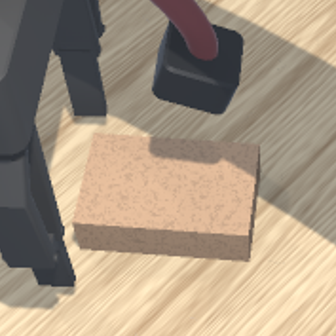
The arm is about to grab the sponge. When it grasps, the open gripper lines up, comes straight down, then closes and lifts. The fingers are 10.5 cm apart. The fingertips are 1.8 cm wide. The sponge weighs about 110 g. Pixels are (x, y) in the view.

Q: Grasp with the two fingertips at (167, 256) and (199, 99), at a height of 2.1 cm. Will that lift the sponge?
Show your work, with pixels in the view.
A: Way in: clear.
The fingers overlap it by 0.5 cm from their tips.
Width at the pads: 5.9 cm
Once gripped, the pads press on it head-on.
Weight: about 110 g
Center of mass: (170, 196), 0.7 cm horizontally from the middle of where it's gripped
The pads can hold that.
Answer: Yes
